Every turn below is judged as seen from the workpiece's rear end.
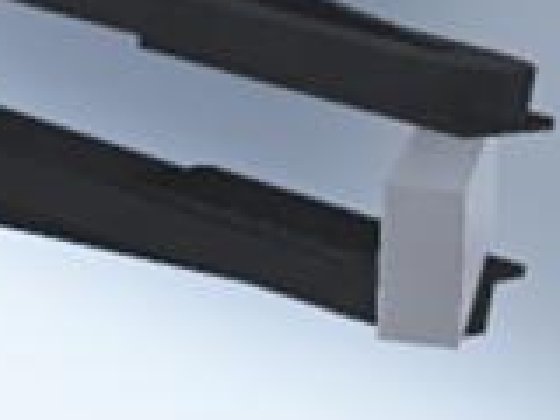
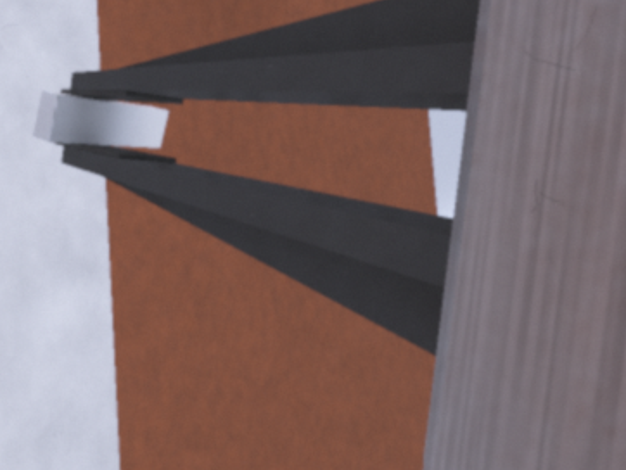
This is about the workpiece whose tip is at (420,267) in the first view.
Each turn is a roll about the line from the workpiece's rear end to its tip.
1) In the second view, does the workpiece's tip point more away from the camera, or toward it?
Away

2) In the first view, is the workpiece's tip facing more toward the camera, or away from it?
Toward

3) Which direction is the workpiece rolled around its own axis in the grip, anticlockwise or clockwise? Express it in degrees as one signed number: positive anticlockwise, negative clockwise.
-7
